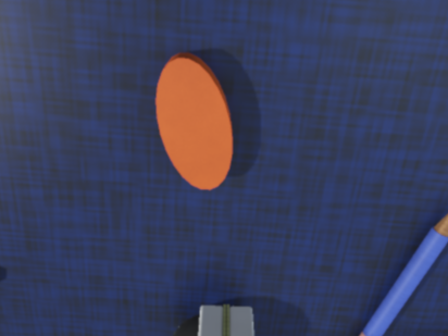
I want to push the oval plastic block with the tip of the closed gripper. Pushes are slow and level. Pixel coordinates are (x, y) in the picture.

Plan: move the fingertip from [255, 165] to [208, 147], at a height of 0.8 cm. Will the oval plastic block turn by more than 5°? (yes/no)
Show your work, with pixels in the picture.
In the picture, it goes mostly left.
The center of mass is at [195, 123].
The push's line passes below the center of mass.
Pushing left, below the center of mass, turns it clockwise.
Answer: yes
